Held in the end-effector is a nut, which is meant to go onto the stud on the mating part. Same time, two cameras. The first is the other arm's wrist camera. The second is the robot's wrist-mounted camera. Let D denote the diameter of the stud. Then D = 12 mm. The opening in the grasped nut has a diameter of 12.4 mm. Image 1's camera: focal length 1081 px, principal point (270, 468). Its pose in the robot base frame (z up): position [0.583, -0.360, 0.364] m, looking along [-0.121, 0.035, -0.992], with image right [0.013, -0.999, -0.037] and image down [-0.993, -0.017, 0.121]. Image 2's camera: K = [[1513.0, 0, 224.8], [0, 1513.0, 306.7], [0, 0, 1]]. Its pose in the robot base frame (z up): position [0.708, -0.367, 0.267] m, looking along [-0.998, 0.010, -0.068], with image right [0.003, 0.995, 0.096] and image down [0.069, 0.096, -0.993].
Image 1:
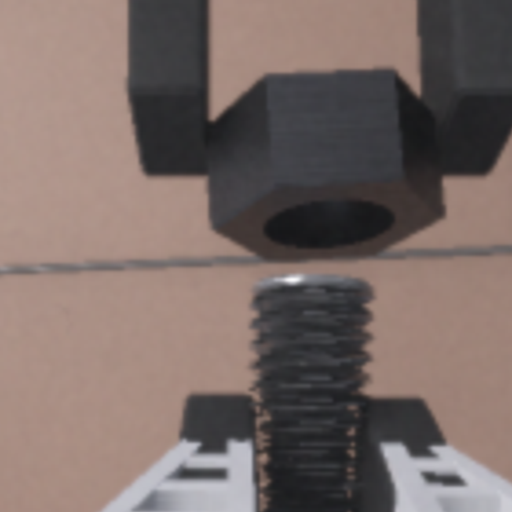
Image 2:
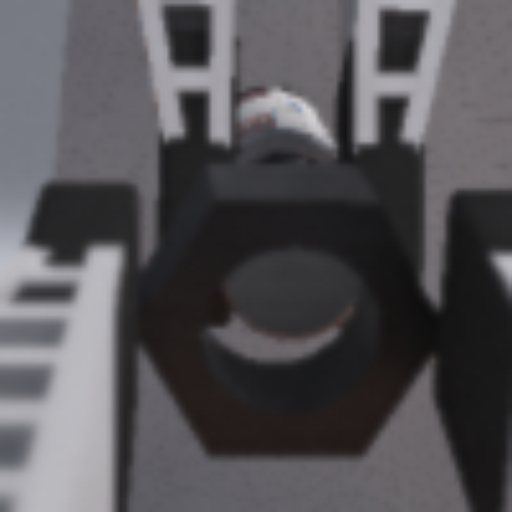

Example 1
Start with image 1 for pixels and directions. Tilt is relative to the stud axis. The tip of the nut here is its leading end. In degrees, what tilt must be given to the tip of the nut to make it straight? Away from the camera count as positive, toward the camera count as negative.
+7°
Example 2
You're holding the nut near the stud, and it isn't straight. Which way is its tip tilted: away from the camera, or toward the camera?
toward
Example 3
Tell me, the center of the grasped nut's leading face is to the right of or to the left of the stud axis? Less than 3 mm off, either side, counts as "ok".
ok
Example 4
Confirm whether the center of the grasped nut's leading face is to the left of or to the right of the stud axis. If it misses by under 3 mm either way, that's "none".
none
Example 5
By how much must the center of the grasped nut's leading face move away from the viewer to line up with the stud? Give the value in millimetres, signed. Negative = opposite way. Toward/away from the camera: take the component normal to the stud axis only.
-0.3
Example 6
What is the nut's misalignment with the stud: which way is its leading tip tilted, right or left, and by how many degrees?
Right, 5 degrees
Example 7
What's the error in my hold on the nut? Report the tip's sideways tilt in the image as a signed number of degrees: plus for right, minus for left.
5°
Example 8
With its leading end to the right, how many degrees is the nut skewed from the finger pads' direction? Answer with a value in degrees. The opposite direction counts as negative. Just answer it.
3
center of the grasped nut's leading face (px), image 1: (328, 225)
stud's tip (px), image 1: (312, 285)
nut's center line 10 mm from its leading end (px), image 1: (320, 124)
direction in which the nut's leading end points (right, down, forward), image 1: [0.07, 0.99, -0.15]
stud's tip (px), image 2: (293, 270)
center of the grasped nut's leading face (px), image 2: (277, 286)
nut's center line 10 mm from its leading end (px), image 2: (291, 332)
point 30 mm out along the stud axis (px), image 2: (311, 360)
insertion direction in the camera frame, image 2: [0.01, -0.20, 0.98]
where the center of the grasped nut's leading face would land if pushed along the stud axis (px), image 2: (275, 273)
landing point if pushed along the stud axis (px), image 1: (327, 286)
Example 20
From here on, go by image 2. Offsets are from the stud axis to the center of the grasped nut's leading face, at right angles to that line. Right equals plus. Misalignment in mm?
-1.5 mm
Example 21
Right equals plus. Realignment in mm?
1.5 mm
